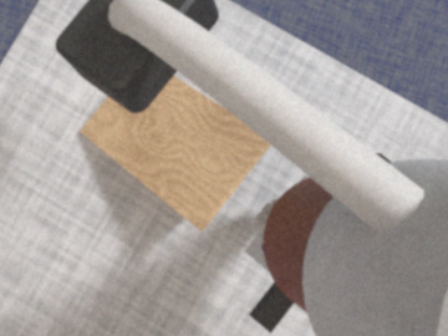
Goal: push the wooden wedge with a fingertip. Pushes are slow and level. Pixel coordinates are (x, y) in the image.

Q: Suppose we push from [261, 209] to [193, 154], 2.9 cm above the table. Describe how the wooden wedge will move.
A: It slides along with almost no turn.
